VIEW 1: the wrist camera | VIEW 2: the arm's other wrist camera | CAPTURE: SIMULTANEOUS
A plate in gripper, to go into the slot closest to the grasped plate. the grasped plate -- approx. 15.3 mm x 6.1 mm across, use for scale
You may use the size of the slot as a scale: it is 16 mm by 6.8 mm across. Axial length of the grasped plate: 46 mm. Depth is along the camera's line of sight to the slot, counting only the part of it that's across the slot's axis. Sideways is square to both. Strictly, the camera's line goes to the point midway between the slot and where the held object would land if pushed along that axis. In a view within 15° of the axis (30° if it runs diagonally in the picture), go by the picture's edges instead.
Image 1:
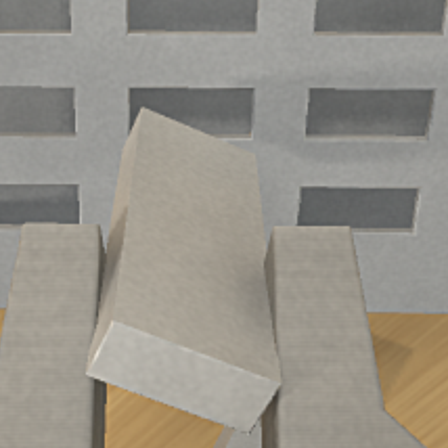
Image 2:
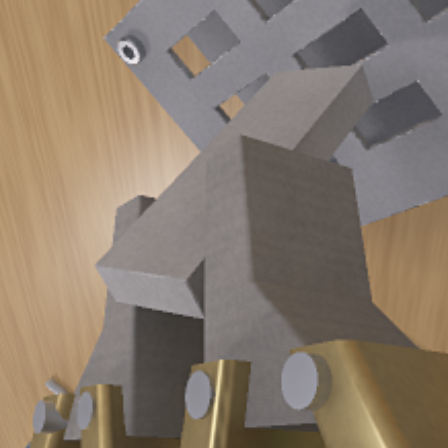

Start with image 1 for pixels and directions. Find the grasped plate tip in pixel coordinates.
(189, 151)

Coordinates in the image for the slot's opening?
(190, 114)

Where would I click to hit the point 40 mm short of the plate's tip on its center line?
(184, 337)

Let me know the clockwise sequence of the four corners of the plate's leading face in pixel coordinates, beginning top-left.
(142, 106), (255, 153), (233, 193), (122, 148)

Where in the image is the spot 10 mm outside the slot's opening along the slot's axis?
(191, 145)

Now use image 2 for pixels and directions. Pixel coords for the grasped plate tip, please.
(324, 85)

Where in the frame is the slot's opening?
(338, 51)

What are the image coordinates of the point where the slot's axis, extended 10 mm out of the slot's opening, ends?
(309, 83)

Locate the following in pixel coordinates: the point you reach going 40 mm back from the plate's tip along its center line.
(177, 257)

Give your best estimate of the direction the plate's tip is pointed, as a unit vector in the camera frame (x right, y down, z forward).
[0.54, -0.61, 0.58]

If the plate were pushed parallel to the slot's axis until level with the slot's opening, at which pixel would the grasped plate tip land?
(344, 61)

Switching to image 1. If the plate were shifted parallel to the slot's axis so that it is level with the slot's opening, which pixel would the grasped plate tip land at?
(188, 127)

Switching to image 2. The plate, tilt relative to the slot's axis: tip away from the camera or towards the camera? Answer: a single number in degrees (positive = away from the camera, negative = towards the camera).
-1.1

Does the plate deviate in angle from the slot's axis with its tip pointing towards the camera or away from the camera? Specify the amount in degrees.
towards, 1.1°

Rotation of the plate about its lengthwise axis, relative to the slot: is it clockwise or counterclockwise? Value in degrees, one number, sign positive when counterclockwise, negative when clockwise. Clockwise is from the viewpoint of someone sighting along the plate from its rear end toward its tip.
-23.4

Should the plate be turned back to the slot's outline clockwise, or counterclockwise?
counterclockwise

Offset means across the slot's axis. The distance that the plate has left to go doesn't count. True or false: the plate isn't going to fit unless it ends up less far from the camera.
True

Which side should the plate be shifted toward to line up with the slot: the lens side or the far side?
the lens side

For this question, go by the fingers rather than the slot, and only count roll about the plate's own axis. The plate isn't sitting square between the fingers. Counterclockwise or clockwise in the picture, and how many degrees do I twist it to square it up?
Counterclockwise, 23.4°

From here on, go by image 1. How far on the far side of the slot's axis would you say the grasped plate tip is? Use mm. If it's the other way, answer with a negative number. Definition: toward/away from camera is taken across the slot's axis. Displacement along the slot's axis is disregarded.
+1.9
